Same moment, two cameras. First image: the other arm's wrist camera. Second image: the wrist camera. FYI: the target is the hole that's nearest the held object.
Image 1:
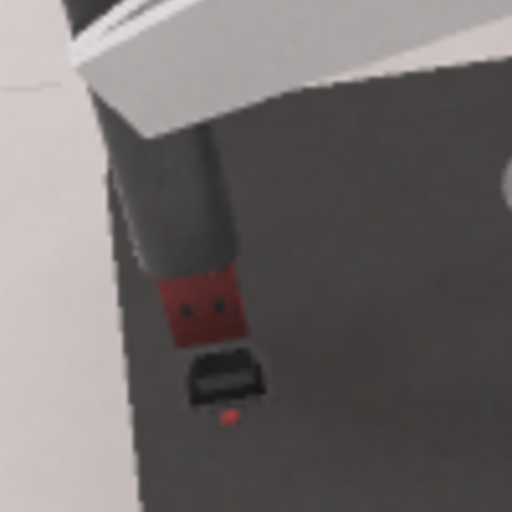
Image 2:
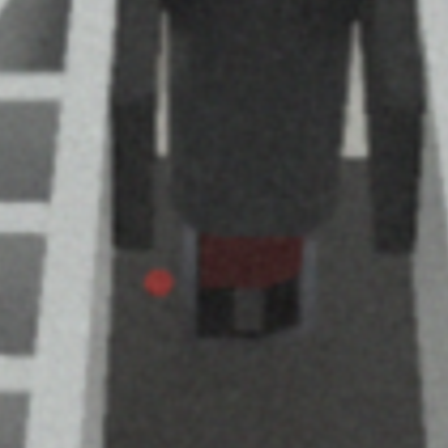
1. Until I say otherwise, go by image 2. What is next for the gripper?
It's lined up and straight, so push it straight in.
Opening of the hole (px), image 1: [224, 376]
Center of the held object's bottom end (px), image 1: [209, 321]
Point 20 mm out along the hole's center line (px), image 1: [189, 246]
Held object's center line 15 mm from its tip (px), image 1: [182, 220]
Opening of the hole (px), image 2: [248, 285]
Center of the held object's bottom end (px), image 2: [251, 238]
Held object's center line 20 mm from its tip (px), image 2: [255, 118]
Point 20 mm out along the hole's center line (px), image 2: [254, 174]
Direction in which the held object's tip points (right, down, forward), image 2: [0.02, 0.53, 0.85]
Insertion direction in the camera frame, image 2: [0.01, 0.53, 0.85]
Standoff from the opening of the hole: 9 mm
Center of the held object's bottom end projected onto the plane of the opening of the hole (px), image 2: [248, 285]
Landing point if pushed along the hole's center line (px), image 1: [224, 376]
